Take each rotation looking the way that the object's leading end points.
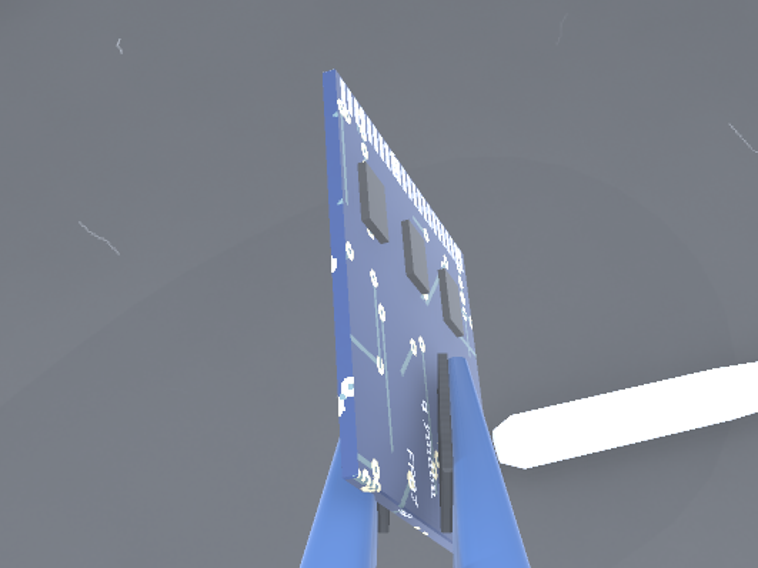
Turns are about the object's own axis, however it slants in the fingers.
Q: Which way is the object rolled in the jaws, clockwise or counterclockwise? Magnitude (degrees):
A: counterclockwise, 20°

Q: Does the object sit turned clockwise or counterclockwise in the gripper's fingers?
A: counterclockwise
